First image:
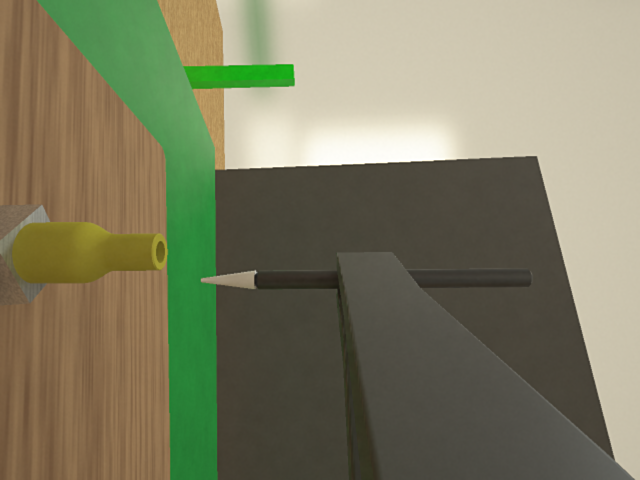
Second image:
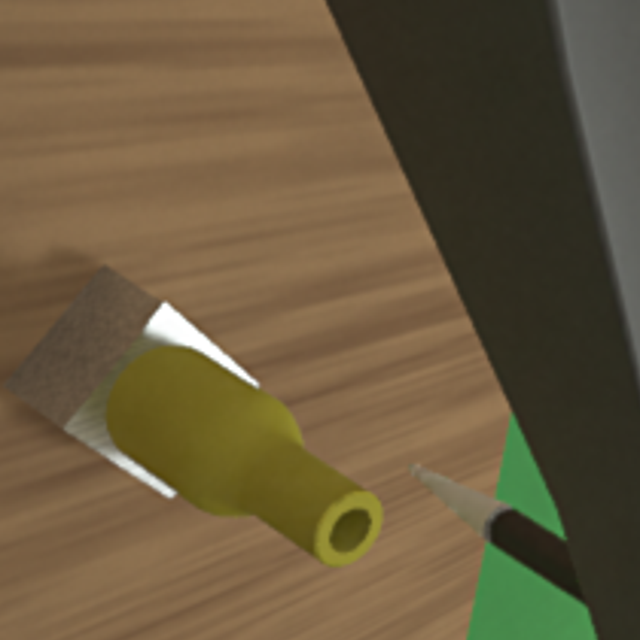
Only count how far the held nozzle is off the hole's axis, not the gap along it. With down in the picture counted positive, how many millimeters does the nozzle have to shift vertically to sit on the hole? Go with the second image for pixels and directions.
11.9 mm

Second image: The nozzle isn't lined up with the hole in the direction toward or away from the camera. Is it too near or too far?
Too near

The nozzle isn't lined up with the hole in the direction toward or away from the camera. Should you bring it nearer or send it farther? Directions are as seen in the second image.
Farther
